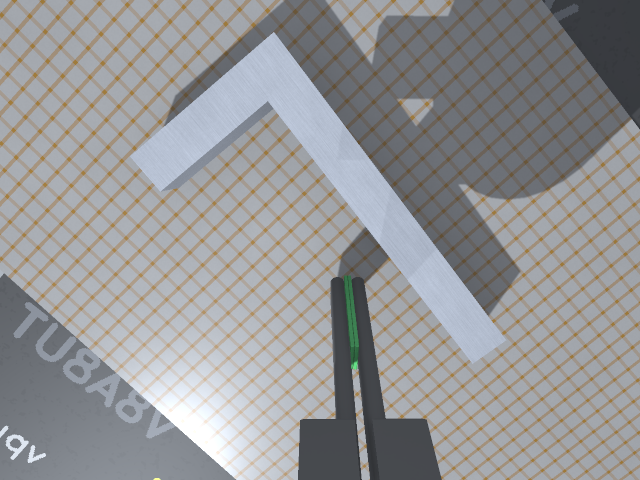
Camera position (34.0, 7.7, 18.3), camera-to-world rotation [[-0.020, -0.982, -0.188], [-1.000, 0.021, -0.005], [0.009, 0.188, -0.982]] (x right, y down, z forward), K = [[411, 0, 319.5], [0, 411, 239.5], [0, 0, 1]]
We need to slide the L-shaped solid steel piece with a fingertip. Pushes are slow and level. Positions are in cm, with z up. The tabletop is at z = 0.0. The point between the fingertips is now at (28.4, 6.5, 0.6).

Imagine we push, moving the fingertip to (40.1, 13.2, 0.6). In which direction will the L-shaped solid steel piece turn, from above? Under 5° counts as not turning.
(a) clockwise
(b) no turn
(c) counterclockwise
a

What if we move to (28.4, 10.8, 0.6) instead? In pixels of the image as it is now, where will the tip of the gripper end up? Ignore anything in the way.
(251, 288)

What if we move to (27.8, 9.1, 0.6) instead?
(288, 300)
